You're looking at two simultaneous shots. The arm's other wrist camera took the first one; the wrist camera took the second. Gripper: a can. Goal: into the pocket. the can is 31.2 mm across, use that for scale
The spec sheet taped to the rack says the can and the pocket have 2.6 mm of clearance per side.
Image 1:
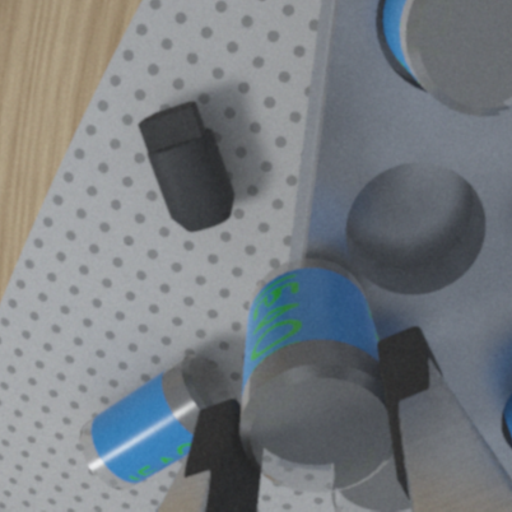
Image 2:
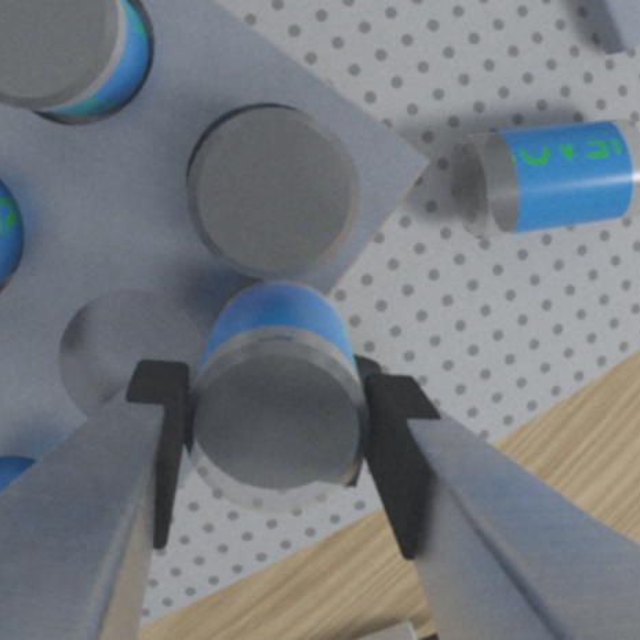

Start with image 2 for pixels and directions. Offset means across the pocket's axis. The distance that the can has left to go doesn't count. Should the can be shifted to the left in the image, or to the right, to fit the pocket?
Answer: It should be shifted to the left.

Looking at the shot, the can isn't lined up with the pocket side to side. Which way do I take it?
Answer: Left

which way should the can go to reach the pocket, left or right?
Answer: left

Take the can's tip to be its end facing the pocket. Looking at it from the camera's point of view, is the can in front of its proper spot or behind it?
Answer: front

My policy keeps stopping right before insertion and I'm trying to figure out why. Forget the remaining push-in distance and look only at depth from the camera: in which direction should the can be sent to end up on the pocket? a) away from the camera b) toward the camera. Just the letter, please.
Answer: a

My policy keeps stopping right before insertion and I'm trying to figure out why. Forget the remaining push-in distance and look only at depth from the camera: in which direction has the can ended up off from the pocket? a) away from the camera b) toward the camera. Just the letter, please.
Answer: b

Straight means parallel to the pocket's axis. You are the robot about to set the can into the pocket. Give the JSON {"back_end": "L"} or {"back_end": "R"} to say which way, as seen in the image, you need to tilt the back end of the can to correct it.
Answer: {"back_end": "R"}

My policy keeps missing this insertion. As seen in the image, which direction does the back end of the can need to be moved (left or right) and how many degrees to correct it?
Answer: Right, 4 degrees
